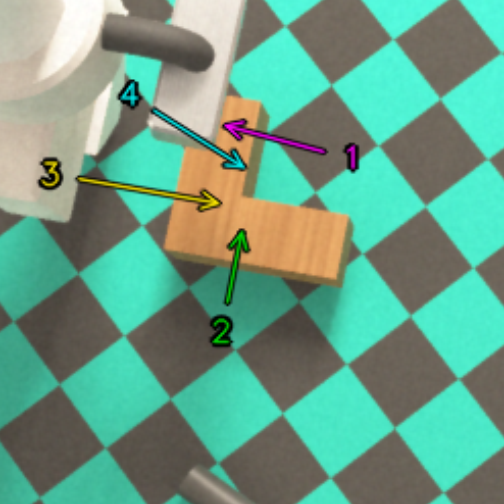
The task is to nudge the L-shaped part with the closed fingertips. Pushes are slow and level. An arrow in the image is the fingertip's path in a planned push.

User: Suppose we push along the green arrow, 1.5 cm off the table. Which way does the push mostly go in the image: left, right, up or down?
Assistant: up

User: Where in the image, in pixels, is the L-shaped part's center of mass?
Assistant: (247, 205)

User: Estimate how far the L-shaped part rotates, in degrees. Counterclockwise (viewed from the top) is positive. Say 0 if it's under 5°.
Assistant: 0
